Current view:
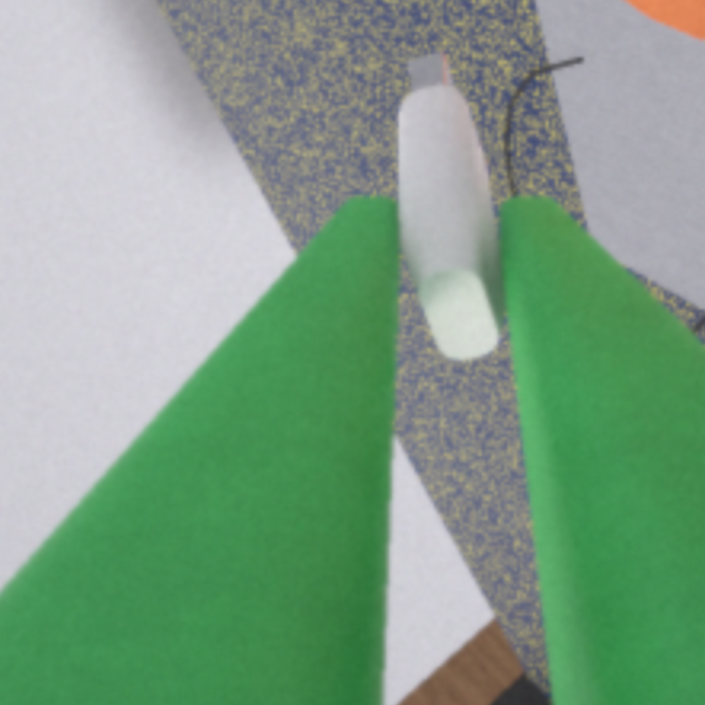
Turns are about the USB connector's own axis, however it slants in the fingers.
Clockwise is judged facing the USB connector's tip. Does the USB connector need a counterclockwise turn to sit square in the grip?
yes

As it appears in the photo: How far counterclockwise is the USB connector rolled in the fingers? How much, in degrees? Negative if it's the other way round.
17
